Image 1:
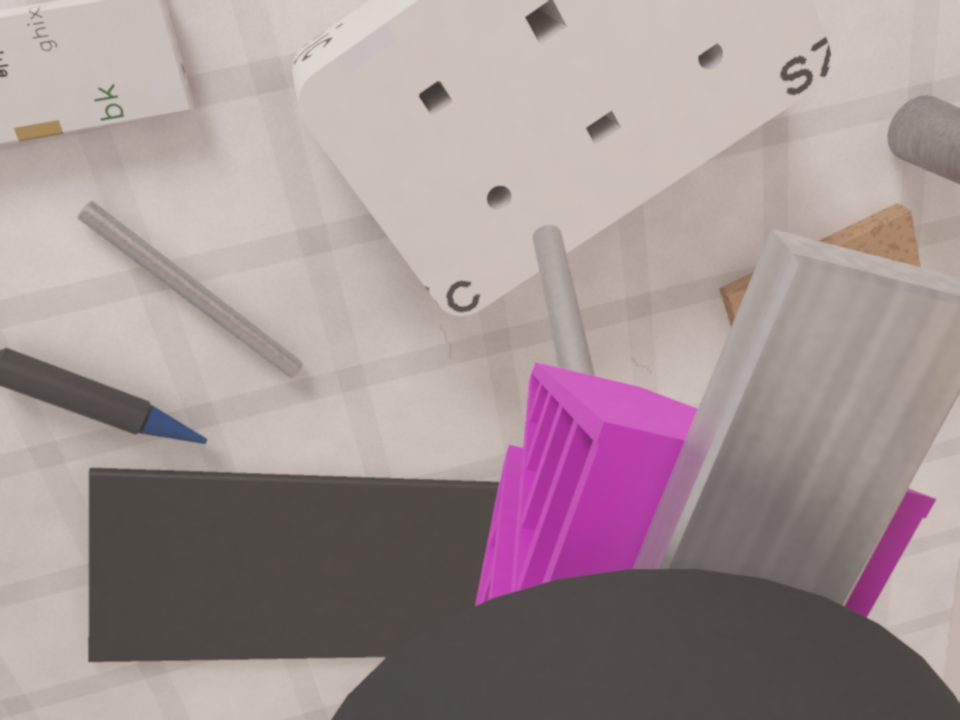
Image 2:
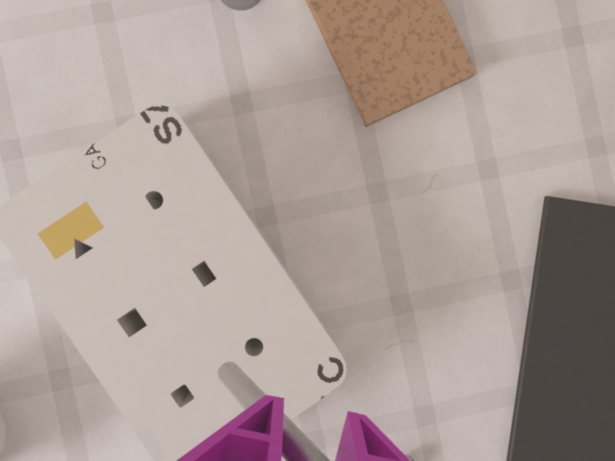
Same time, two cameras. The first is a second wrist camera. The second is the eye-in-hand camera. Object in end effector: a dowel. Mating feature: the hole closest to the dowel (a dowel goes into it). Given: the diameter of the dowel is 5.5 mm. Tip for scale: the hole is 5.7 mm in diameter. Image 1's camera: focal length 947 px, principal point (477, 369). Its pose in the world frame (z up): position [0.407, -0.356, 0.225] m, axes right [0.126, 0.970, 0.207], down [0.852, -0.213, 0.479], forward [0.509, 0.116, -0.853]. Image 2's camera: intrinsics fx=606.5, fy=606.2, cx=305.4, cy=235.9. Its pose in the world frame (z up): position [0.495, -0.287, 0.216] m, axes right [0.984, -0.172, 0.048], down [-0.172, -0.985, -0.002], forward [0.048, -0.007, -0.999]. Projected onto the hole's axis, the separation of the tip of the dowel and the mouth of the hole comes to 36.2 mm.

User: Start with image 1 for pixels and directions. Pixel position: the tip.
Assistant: (546, 235)

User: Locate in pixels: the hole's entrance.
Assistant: (499, 197)

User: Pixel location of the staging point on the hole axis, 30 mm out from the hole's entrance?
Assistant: (534, 248)

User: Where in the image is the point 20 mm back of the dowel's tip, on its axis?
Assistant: (563, 311)

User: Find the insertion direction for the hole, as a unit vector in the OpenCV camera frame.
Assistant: [-0.21, -0.48, 0.85]

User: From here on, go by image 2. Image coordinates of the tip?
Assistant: (228, 372)

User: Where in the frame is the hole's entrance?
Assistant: (254, 347)

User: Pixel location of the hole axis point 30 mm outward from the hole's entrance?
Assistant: (249, 368)

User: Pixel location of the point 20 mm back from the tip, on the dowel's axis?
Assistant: (252, 399)

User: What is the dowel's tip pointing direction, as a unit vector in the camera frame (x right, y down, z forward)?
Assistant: [-0.38, -0.09, 0.92]

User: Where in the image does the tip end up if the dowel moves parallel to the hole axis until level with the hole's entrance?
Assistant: (237, 345)

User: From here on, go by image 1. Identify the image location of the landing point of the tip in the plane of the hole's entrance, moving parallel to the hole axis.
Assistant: (502, 175)

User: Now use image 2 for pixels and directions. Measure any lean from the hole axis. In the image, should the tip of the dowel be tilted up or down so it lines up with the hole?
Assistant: down

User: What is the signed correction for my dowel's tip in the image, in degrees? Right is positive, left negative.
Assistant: 19.5°

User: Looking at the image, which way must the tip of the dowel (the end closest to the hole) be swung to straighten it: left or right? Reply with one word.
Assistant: right

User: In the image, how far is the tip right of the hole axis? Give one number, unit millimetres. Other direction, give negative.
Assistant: -5.0

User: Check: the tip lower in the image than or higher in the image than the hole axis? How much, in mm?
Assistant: 0.4 mm higher

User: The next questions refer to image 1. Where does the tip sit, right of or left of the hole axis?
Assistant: Right

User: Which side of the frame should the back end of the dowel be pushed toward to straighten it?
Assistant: Right

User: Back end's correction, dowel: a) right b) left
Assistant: a

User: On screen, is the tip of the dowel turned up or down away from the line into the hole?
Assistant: up

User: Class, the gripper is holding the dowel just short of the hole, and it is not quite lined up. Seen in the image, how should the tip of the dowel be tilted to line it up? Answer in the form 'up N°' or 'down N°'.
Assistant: down 19.2°
